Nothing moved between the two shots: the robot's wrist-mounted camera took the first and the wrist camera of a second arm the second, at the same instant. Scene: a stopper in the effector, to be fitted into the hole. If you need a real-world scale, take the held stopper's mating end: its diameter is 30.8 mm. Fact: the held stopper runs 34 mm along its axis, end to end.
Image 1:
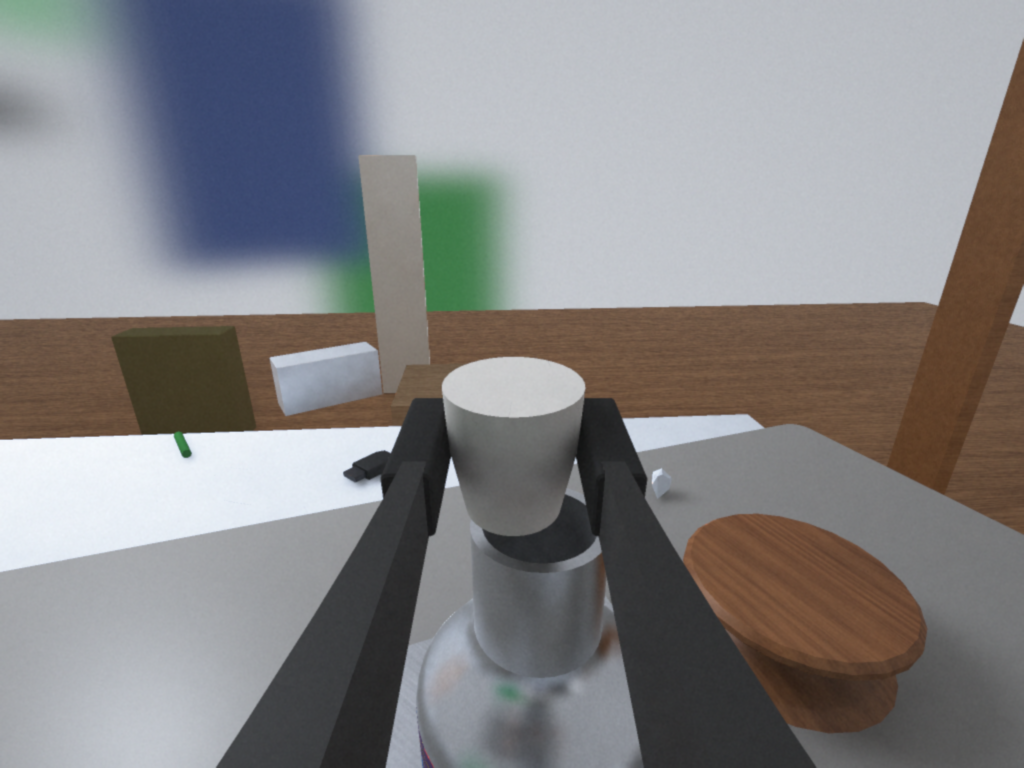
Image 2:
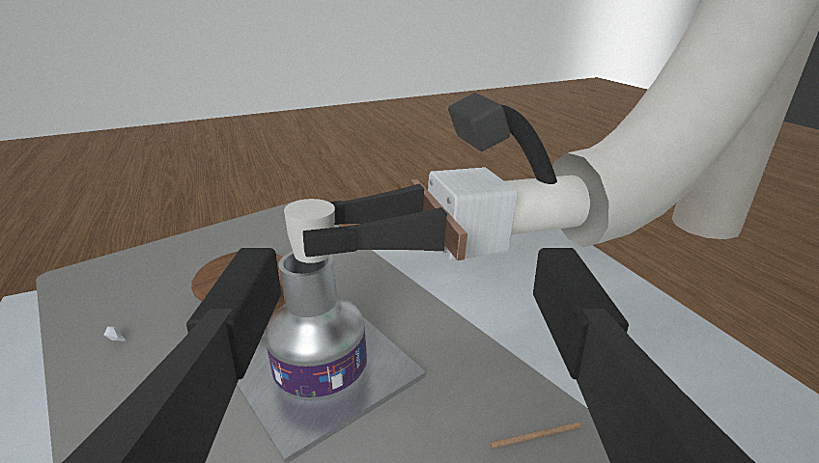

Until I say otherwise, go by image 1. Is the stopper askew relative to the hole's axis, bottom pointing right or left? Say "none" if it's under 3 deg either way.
none
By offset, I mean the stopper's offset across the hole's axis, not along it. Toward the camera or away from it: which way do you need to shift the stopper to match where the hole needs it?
Away
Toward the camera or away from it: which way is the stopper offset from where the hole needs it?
Toward
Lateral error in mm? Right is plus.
-7.1 mm
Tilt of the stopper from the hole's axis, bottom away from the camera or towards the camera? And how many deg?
away, 3 deg
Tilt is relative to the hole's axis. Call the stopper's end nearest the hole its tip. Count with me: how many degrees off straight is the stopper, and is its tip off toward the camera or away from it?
3 degrees, away from the camera.
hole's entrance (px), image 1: (539, 522)
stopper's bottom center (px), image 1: (513, 503)
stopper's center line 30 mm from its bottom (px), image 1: (513, 399)
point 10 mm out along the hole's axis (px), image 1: (540, 491)
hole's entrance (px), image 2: (306, 261)
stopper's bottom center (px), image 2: (312, 253)
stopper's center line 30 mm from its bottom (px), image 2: (309, 214)
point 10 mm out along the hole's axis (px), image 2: (304, 249)
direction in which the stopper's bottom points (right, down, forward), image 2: [-0.04, 0.88, 0.47]
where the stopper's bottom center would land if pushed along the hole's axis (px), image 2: (313, 265)
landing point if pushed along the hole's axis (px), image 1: (513, 533)
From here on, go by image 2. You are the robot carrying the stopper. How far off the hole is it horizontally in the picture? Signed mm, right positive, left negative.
+4.9 mm
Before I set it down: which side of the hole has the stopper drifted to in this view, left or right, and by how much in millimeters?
Right, 4.9 millimeters
